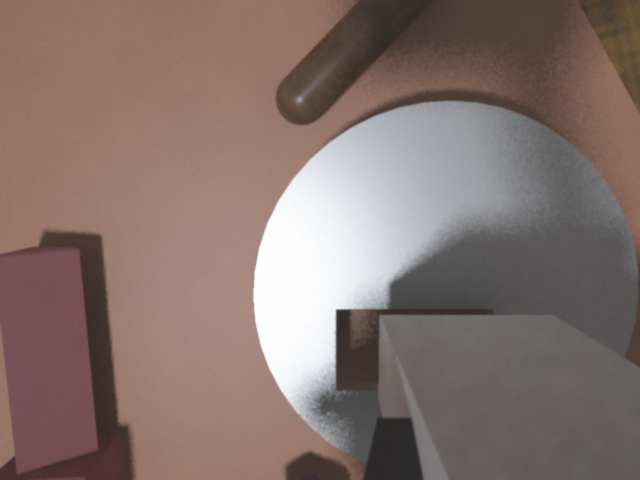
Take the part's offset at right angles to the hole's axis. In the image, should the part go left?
Yes
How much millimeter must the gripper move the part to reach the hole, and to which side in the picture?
8.6 mm to the left
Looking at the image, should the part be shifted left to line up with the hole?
Yes
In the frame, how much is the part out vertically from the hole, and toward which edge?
4.3 mm, toward the top edge
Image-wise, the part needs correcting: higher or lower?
Lower
